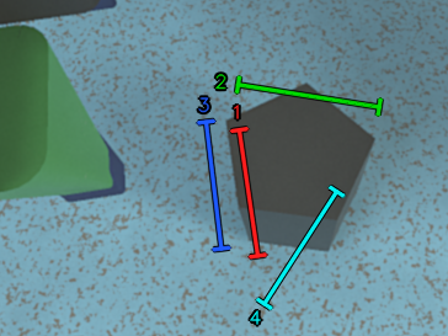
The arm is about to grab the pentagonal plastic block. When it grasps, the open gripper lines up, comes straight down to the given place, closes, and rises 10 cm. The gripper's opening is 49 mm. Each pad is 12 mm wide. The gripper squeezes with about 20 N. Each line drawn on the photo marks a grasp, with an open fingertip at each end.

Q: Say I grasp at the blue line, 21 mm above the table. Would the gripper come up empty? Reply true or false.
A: true
